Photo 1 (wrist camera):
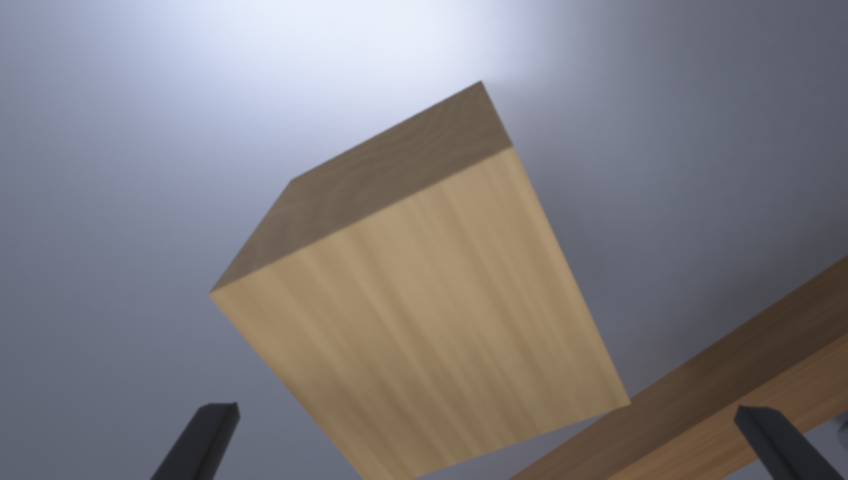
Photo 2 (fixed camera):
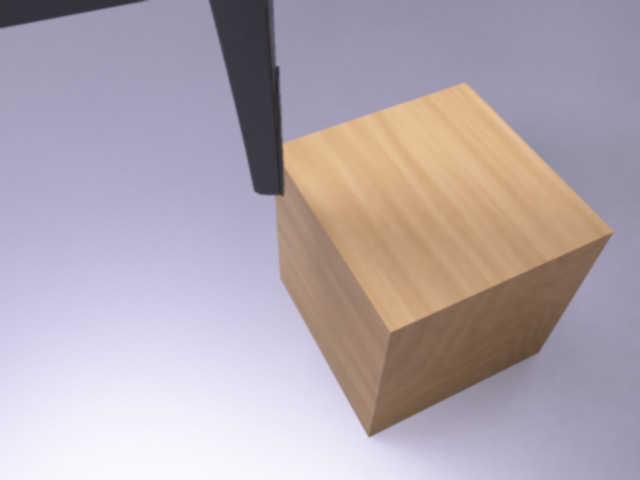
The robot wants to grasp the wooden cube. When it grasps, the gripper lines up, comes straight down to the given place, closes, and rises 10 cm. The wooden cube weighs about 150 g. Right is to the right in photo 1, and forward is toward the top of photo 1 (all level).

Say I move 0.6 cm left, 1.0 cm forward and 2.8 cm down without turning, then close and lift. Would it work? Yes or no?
Yes

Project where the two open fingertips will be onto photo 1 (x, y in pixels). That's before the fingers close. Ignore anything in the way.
[245, 288] and [656, 289]

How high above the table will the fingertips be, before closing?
4.2 cm
